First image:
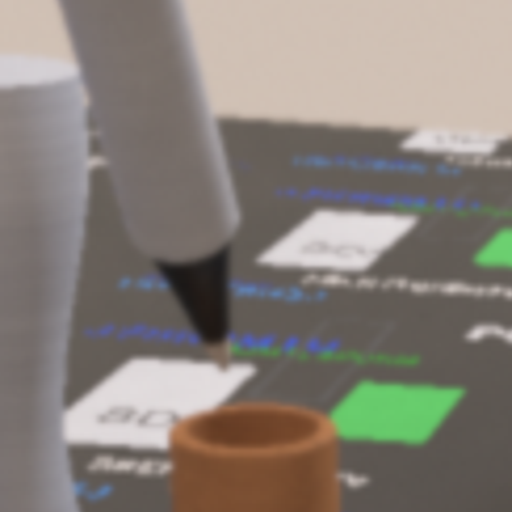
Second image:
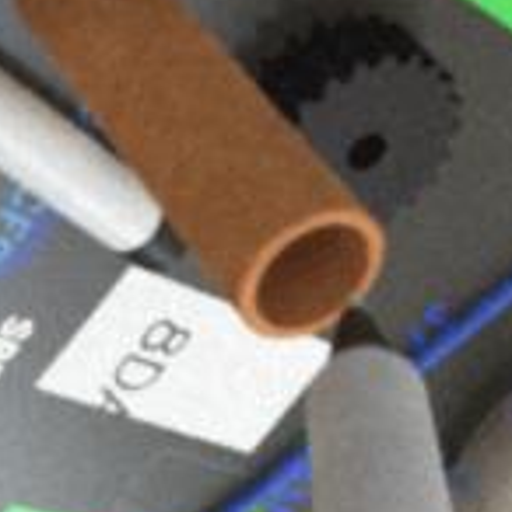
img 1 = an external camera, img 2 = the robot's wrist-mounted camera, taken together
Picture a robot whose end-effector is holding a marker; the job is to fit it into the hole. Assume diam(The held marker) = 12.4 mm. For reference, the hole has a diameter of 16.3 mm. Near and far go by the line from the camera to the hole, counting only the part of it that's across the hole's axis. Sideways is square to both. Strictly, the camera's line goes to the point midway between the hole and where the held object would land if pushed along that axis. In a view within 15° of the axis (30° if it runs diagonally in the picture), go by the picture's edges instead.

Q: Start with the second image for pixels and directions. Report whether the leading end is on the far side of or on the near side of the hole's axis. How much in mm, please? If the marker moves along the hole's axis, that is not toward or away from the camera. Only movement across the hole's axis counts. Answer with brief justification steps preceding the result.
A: The second image: leading end at (351, 297), hole at (313, 277)
The first image: leading end at (224, 369), hole at (253, 428)
Let g be the gap along the axis, d the offset away from the second image's camera, and s the offset to the right in the second image
s ≈ 2.0 mm
In the second image it looks 4.7 mm out along the axis: 0.78 g + 0.62 d = 4.7
In the first image it looks -3.2 mm across the axis (right is positive): 0.58 d - 0.81 s = -3.2
Solving: g = 8.2 mm, d = -2.7 mm
Answer: 2.7 mm to the near side
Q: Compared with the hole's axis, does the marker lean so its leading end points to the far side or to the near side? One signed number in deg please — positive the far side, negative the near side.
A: 32
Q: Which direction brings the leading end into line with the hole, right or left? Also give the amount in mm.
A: 2.0 mm left
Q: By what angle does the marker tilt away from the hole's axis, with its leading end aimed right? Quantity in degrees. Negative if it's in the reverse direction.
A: 12
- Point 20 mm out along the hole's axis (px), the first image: (246, 273)
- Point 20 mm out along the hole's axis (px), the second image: (399, 384)
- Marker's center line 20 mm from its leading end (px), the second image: (362, 371)
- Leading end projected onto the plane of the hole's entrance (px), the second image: (317, 256)
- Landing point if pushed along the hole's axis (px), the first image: (227, 431)
